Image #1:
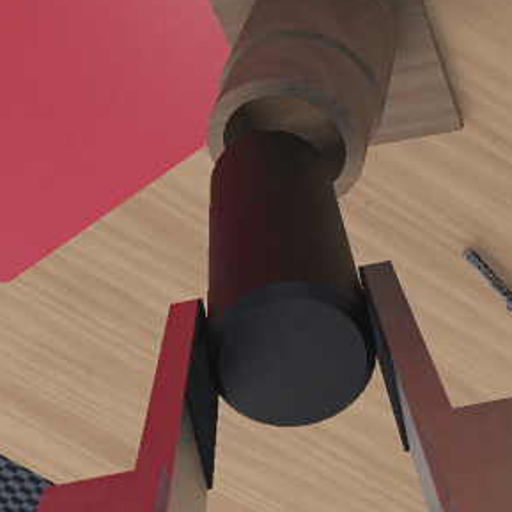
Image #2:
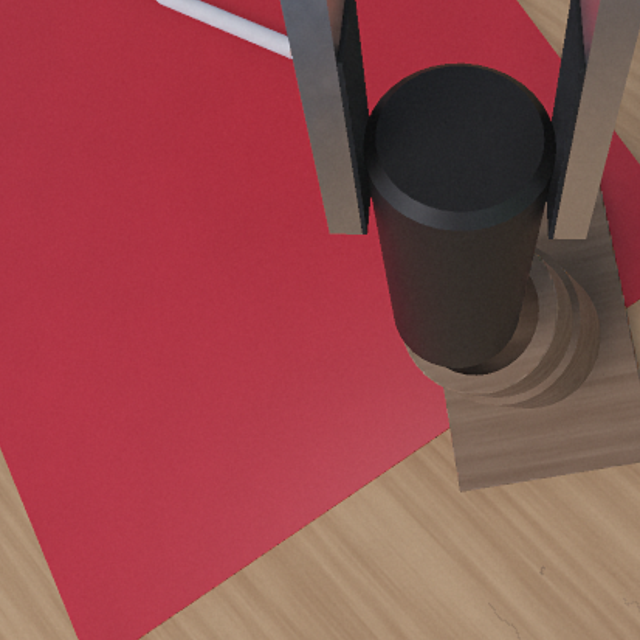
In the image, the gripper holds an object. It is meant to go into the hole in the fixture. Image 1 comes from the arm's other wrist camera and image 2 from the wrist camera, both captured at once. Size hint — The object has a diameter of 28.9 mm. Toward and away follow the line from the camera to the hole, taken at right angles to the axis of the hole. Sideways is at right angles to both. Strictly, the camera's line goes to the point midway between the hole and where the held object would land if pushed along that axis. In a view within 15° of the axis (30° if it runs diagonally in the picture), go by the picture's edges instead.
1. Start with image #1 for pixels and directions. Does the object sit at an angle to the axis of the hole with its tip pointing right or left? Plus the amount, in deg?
left, 10°
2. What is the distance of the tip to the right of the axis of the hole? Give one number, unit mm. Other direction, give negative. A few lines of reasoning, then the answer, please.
Tip at [270, 183], hole at [283, 148]
Gap along the axis ≈ 12.3 mm
Pushed straight in, it lands at [280, 152]
Its miss has a component of 1.4 px left
Scale that way ≈ 4.01 px/mm
Offset = 1.4 / 4.01 = 0.3 mm
So: -0.3
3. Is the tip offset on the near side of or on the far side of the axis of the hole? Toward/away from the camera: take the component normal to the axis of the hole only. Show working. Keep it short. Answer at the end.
Image #1: tip at [270, 183], hole at [283, 148]
Image #2: tip at [456, 309], hole at [476, 311]
Let g be the gap along the axis, d the offset away from image #1's camera, and s the offset to the right in image #1
s ≈ -0.3 mm
In image #1 it looks 9.1 mm out along the axis: 0.63 g + 0.78 d = 9.1
In image #2 it looks 1.7 mm across the axis (down is positive): 1.0 d - 0.01 s = 1.7
Solving: g = 12.3 mm, d = 1.7 mm
So: far side
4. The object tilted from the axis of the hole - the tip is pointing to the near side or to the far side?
far side
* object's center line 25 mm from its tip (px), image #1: [276, 230]
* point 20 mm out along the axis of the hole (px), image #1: [266, 199]
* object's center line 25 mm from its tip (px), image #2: [457, 266]
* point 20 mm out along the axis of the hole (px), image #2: [450, 298]
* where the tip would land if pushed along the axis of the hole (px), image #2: [472, 316]
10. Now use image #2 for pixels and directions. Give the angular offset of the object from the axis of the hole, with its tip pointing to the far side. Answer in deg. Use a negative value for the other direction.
11
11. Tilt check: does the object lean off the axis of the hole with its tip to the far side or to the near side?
far side
